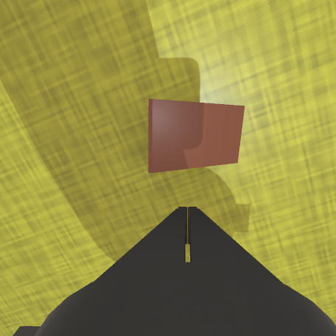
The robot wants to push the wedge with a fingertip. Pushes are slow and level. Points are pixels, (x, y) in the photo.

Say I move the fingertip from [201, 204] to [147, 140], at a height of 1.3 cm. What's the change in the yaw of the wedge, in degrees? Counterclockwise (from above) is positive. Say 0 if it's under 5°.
-38
